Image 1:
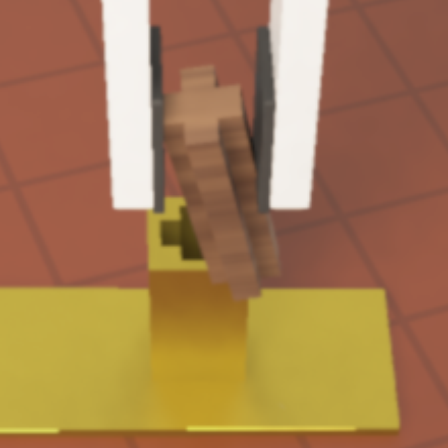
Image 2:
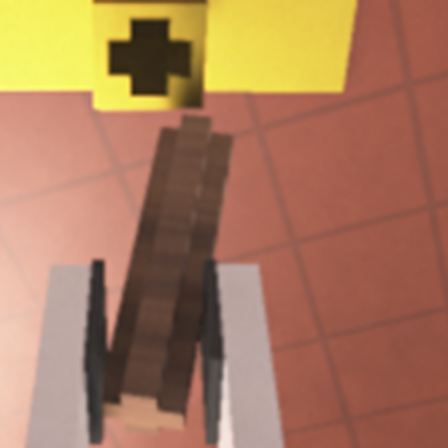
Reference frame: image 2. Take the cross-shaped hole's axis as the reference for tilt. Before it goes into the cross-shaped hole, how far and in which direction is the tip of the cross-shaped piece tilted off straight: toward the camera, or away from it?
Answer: 18° toward the camera
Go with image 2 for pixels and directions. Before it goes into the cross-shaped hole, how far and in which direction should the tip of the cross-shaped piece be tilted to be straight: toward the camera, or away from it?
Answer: 18° away from the camera
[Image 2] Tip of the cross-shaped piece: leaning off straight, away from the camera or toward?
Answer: Toward
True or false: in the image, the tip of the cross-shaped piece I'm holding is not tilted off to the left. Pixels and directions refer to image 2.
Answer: True
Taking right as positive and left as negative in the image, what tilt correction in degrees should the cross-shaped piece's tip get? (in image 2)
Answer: -11°
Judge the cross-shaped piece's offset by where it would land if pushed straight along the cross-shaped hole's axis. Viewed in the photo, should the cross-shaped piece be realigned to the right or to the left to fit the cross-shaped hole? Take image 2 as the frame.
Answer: Left
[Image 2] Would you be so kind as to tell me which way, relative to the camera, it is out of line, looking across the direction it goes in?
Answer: Away from the camera
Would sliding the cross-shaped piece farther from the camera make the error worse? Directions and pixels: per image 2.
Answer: Yes
